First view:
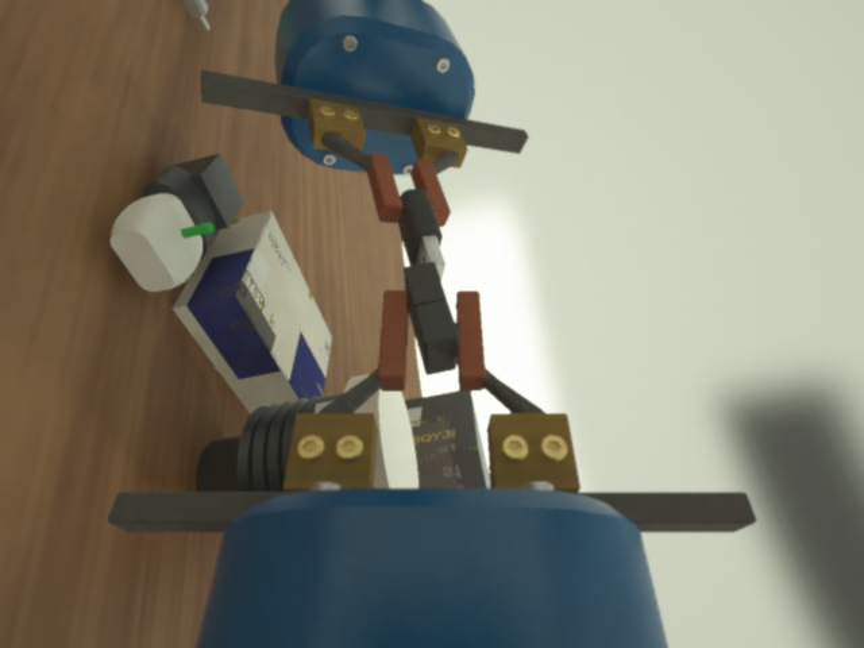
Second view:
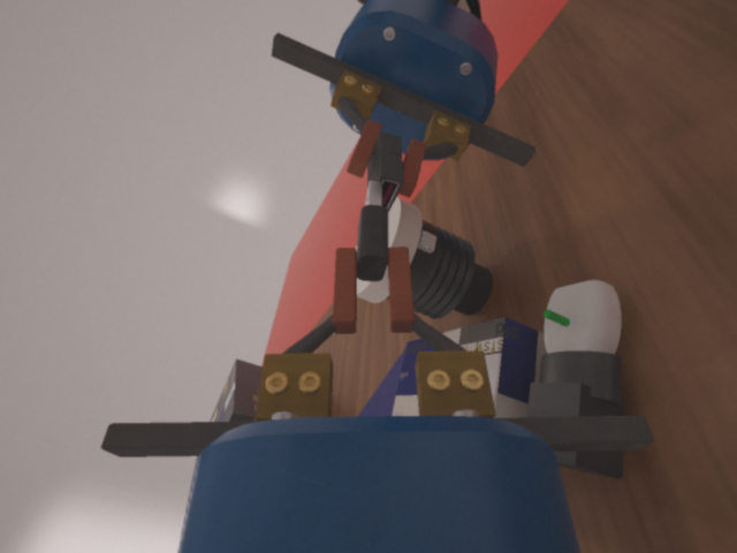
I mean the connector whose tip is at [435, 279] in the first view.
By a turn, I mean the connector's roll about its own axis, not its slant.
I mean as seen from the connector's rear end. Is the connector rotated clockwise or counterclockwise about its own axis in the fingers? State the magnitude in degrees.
clockwise, 8°
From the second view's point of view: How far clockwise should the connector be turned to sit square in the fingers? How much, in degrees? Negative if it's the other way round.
-8
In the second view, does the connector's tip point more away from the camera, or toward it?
away
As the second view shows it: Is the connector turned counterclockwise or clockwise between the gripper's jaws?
clockwise
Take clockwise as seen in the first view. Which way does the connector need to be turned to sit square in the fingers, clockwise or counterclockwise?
clockwise
